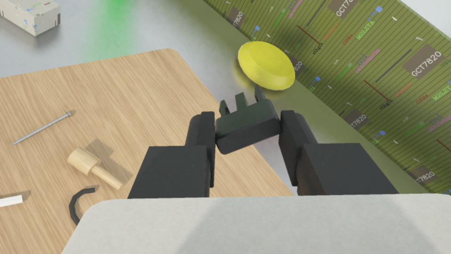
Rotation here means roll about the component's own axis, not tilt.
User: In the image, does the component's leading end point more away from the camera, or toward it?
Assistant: Away

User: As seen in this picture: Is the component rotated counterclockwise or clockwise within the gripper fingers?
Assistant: Counterclockwise
